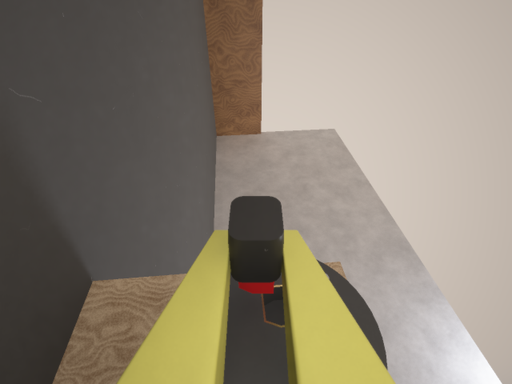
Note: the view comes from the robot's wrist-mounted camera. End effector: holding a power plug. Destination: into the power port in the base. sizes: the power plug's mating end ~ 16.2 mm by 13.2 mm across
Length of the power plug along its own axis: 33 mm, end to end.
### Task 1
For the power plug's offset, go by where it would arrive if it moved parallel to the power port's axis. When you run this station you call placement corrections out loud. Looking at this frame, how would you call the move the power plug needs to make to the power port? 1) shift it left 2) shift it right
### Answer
2

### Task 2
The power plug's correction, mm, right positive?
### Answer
10.7 mm

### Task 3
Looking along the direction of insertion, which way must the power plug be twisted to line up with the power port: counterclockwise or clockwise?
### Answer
counterclockwise

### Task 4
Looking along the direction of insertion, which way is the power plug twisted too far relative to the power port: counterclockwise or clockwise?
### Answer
clockwise

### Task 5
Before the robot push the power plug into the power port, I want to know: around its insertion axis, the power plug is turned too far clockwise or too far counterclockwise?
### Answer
Too far clockwise

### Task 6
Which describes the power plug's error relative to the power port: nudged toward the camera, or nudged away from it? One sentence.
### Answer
It's nudged away from the camera.

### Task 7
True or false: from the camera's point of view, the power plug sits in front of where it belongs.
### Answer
False
